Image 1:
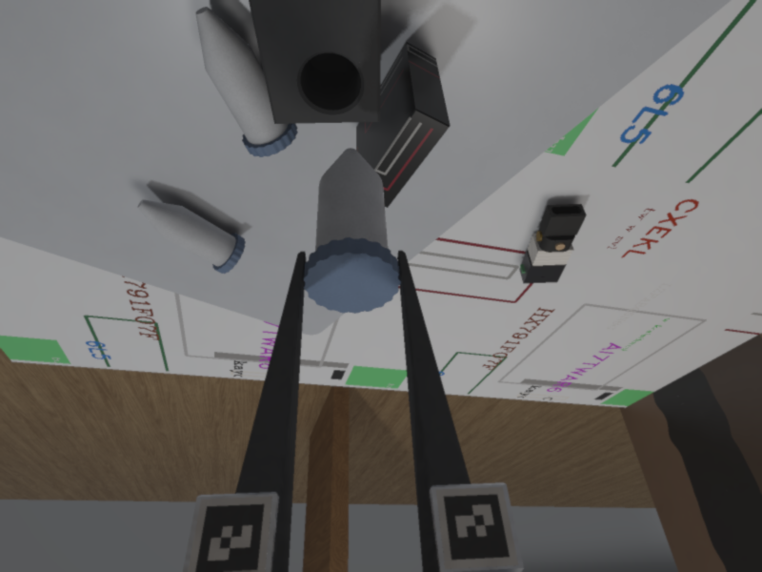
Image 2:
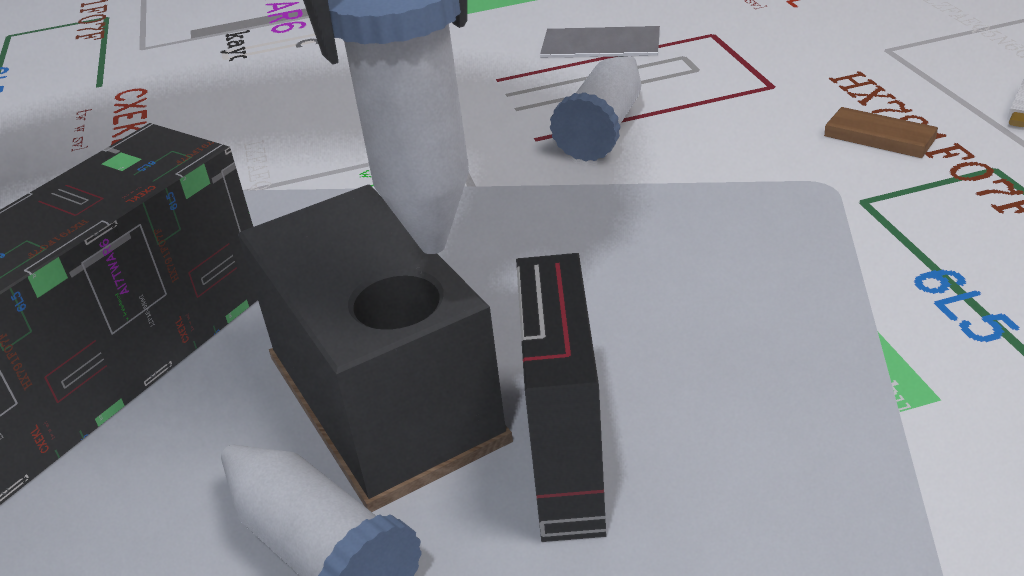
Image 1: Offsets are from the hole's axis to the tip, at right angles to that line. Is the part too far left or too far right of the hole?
right

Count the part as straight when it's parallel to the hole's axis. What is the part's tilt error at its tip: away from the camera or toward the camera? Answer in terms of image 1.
The tip is off by 2° away from the camera.

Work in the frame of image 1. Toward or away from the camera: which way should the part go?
Toward the camera

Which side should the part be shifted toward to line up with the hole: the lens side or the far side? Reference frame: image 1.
the lens side

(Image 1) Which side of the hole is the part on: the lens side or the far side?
the far side
